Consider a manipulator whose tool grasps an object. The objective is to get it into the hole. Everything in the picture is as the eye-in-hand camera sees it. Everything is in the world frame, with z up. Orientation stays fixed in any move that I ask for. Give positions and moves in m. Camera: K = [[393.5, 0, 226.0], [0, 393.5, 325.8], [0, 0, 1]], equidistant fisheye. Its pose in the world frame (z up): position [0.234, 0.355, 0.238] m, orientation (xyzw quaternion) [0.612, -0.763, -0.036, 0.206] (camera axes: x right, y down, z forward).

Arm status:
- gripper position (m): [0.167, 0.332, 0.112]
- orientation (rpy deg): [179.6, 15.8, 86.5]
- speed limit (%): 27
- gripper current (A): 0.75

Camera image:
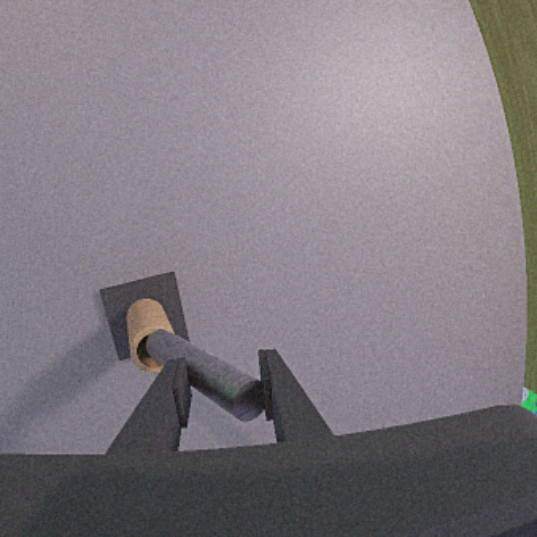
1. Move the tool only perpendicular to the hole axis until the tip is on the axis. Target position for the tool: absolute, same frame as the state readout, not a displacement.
[0.163, 0.335, 0.112]
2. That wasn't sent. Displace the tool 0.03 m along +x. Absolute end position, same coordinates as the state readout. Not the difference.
[0.197, 0.332, 0.112]
